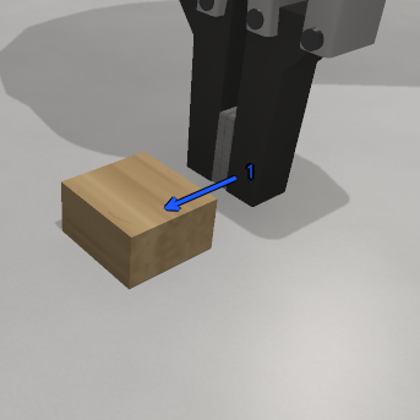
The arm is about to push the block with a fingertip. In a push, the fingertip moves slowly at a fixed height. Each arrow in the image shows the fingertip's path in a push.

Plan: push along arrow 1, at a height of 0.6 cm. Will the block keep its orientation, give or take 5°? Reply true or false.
true
